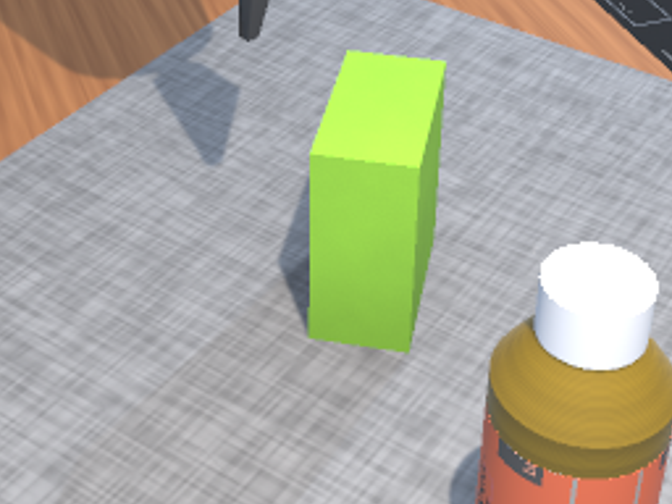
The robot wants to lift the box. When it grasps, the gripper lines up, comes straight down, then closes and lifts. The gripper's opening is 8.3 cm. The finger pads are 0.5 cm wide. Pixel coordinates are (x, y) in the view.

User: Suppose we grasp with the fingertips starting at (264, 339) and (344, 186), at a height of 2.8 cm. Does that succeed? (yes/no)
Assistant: no
